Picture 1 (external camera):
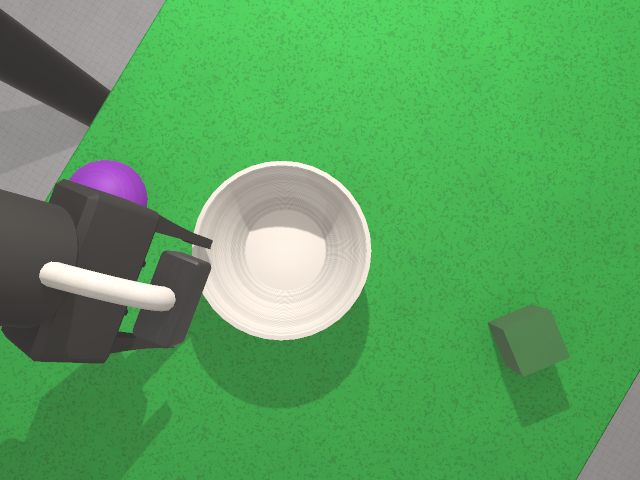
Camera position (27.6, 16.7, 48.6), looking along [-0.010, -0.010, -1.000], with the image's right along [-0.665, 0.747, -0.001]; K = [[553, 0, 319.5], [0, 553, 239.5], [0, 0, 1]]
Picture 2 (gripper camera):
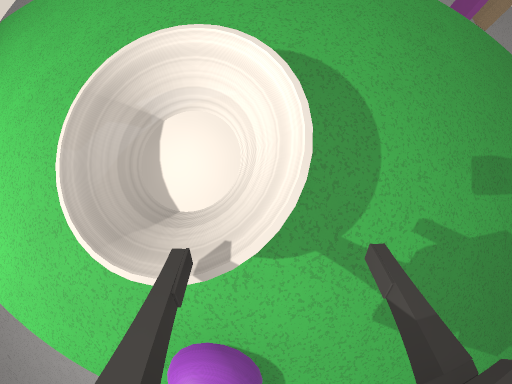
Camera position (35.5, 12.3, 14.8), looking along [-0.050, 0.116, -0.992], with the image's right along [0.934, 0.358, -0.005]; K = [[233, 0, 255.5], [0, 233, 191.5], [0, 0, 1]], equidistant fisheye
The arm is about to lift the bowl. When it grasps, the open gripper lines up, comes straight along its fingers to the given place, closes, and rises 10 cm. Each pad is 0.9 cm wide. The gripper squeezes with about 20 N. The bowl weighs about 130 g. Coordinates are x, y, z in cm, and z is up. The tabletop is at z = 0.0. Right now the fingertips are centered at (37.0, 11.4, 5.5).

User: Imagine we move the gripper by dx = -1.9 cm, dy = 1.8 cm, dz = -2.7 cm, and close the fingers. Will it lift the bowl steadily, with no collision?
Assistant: No.

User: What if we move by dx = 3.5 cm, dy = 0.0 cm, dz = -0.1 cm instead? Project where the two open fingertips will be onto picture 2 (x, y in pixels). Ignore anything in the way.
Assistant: (270, 286) and (420, 269)

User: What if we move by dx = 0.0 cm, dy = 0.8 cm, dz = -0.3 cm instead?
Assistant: (200, 237) and (369, 233)

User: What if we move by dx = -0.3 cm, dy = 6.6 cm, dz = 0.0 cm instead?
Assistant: (244, 109) and (393, 117)

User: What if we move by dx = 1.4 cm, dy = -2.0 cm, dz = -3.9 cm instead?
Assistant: (220, 286) and (345, 281)

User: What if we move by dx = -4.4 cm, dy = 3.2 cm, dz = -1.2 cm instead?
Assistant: (145, 157) and (293, 153)

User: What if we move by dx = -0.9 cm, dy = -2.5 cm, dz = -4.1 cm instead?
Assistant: (182, 276) and (307, 277)

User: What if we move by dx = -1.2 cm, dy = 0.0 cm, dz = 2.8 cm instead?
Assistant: (134, 252) and (374, 251)
